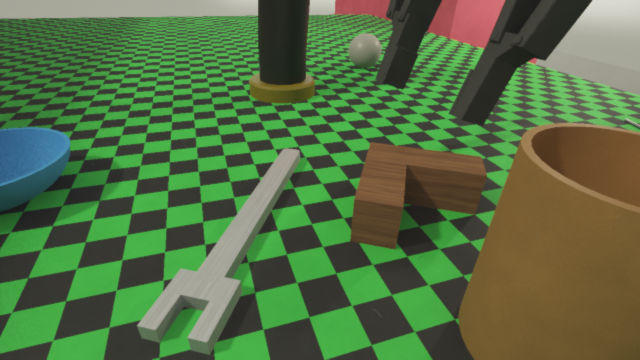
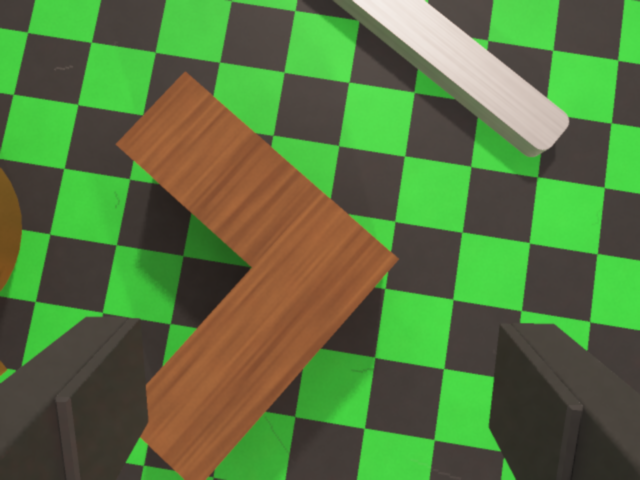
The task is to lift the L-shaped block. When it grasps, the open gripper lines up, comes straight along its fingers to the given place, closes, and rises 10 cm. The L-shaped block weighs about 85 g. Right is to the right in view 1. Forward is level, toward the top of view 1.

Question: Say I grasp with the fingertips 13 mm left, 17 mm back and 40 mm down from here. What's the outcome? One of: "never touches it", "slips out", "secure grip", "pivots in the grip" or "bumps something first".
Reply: slips out
